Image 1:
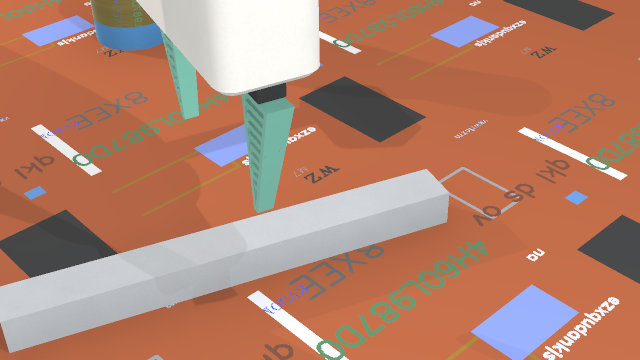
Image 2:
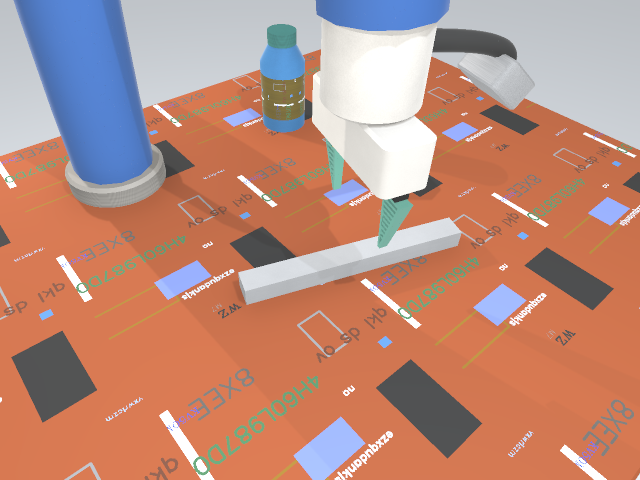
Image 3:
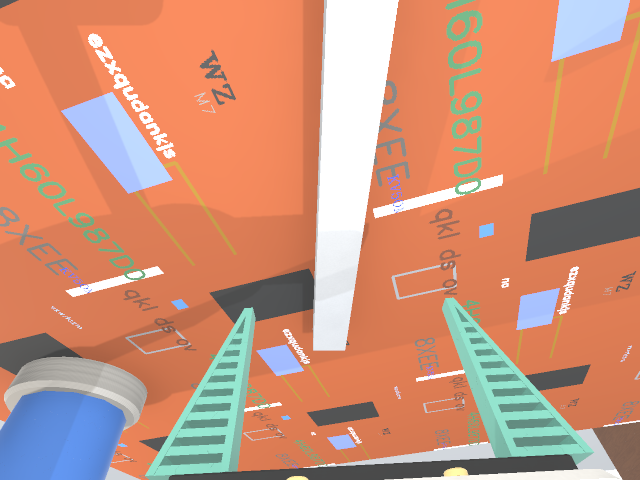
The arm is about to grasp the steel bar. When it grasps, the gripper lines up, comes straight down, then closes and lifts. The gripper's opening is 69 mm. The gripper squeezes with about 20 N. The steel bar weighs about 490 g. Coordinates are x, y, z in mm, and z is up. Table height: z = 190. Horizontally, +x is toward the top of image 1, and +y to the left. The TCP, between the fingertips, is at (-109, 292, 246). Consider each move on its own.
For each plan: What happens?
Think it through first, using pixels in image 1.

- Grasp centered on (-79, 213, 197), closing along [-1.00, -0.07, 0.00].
Open fingertips: (406, 164) and (432, 259)
Their height above the table: 7 mm
Way in: clear.
The fingers overlap it by 9 mm from their tips.
Width at the pads: 23 mm
Once gripped, the pads press on it about 15° from head-on.
Weight: about 490 g
Center of mass: (236, 252), 85 mm horizontally from the middle of where it's gripped
That's more twist than the pads can resist.
Answer: It swings in the fingers, since they grip too far from its center of mass.

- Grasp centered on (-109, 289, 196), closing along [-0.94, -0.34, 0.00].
Open fingertips: (220, 209) and (265, 310)
Their height above the table: 6 mm
Way in: clear.
The fingers overlap it by 10 mm from their tips.
Width at the pads: 20 mm
Once gripped, the pads press on it head-on.
Weight: about 490 g
Center of mass: (236, 252), 1 mm horizontally from the middle of where it's gripped
The pads can hold that.
Answer: It's held firmly, and lifts cleanly.

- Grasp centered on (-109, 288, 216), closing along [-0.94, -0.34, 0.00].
Open fingertips: (219, 172) and (266, 271)
Their height above the table: 26 mm
Way in: clear.
Between the pads: nothing. They close 10 mm short of it.
Answer: The fingers miss it, and close on air.

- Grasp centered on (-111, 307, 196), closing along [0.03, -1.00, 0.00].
Open fingertips: (113, 263) and (280, 257)
Their height above the table: 6 mm
Way in: a finger hits the steel bar at (286, 240).
Answer: A finger hits the steel bar on the way in.

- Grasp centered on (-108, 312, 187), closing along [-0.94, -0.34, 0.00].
Open fingertips: (171, 226) and (209, 327)
Their height above the table: -3 mm
Way in: a finger hits the table at (202, 327).
Answer: A finger hits the table on the way in.

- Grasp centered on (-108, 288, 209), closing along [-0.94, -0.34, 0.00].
Open fingertips: (219, 186) and (265, 285)
Their height above the table: 19 mm
Way in: clear.
Between the pads: nothing. They close 2 mm short of it.
Answer: The fingers miss it, and close on air.
